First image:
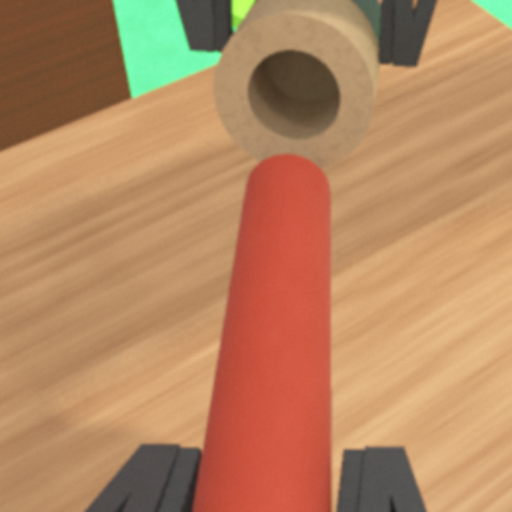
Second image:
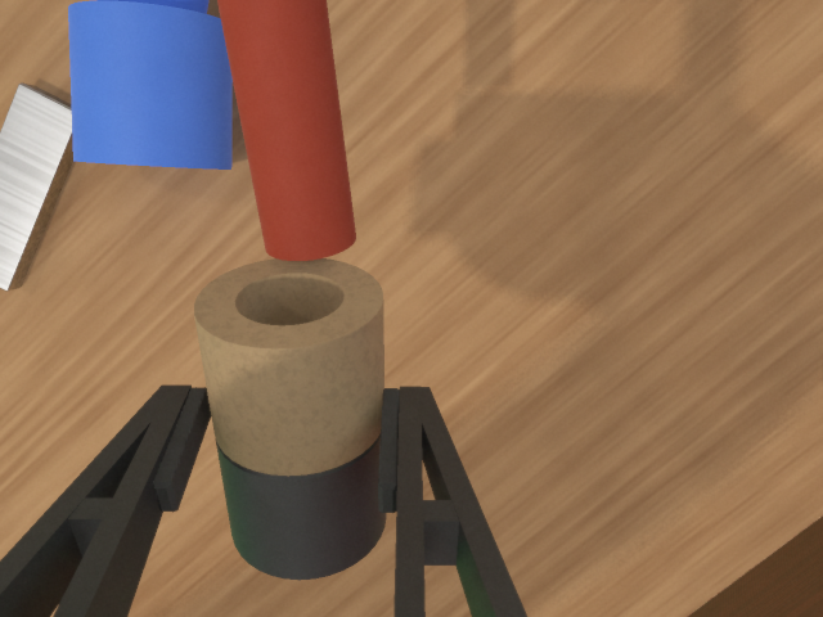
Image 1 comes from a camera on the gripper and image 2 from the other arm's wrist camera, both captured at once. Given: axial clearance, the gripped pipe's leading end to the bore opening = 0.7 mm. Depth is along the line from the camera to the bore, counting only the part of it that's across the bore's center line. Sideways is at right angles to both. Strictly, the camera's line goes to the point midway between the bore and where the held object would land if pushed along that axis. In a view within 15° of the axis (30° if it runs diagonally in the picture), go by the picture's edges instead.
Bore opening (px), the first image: (294, 96)
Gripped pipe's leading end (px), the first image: (288, 193)
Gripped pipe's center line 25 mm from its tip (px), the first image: (281, 283)
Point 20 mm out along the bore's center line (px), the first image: (274, 151)
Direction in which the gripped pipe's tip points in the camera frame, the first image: [-0.07, -0.59, 0.80]
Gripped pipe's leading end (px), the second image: (311, 242)
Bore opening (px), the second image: (290, 297)
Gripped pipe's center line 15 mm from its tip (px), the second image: (293, 132)
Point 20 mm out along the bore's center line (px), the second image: (275, 131)
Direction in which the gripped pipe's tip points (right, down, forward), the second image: [0.08, 0.88, 0.47]
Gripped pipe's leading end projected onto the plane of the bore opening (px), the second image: (311, 246)
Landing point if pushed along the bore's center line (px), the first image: (288, 191)
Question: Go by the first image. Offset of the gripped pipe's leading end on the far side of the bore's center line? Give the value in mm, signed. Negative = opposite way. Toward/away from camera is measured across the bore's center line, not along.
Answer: 14
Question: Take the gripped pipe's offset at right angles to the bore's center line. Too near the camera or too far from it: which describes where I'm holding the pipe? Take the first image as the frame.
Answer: Too far from it.
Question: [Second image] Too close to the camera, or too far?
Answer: Too far.
